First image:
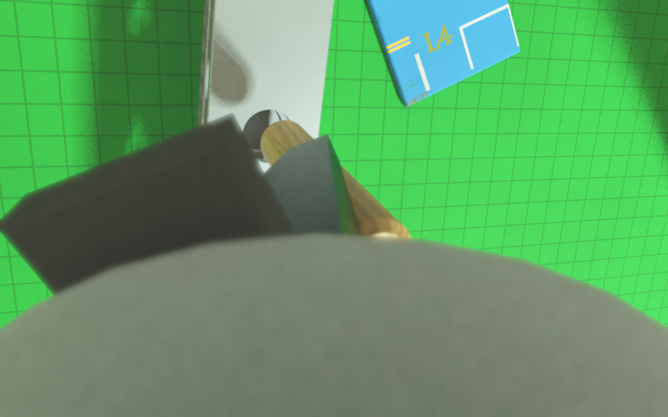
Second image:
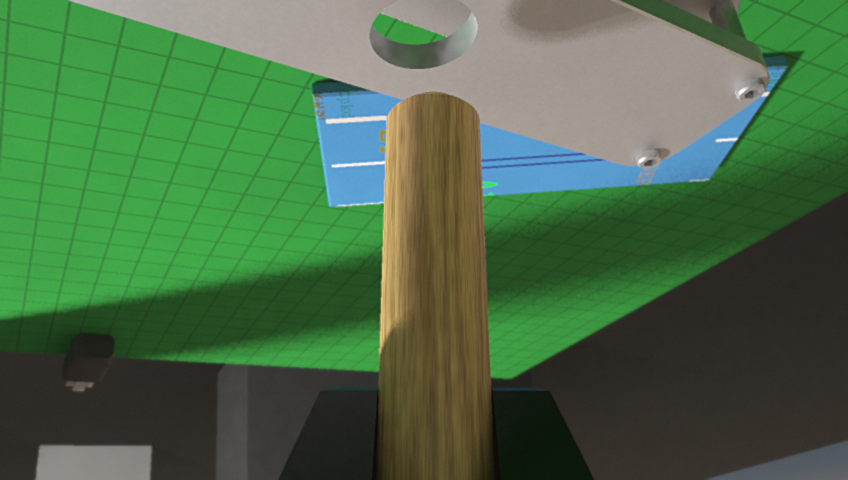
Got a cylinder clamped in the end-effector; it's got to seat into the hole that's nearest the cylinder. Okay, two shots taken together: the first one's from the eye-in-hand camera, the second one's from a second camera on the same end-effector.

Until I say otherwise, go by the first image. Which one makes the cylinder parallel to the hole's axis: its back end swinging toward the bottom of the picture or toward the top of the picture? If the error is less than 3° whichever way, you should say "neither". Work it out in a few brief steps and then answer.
Tip at (282,141)
10 mm back along its center line: (290,150)
If it were straight, that would be at (290,147)
The difference has a component of 3.6 px toward the bottom of the picture
At about 3.36 px/mm, that's 3.6 / 3.36 = 1.1 mm
Its back end leans asin(1.1 / 10) = 6° that way, so its tip points toward the top of the picture
Answer: up
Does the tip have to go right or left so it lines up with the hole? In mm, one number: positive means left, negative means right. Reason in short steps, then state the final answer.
Tip at (282,141), hole at (269,136)
Gap along the axis ≈ 15.0 mm
Pushed straight in, it lands at (273,134)
Its miss has a component of 4.4 px right
Scale that way ≈ 2.95 px/mm
Offset = 4.4 / 2.95 = 1.5 mm
Answer: 1.5
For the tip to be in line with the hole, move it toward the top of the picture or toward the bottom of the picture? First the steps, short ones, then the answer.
Tip at (282,141), hole at (269,136)
Gap along the axis ≈ 15.0 mm
Pushed straight in, it lands at (273,134)
Its miss has a component of 2.1 px toward the top of the picture
Scale that way ≈ 2.97 px/mm
Offset = 2.1 / 2.97 = 0.7 mm
Answer: down
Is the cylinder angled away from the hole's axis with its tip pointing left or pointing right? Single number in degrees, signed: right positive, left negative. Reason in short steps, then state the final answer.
Tip at (282,141)
10 mm back along its center line: (290,150)
If it were straight, that would be at (290,147)
The difference has a component of 0.4 px right
At about 3.33 px/mm, that's 0.4 / 3.33 = 0.1 mm
Its back end leans asin(0.1 / 10) = 1° that way, so its tip points left
Answer: -1
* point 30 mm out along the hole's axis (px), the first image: (288,153)
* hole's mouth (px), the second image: (423,34)
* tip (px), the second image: (433,113)
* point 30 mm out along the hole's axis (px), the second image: (443,189)
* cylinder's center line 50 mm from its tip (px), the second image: (435,424)
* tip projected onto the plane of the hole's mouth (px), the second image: (423,40)
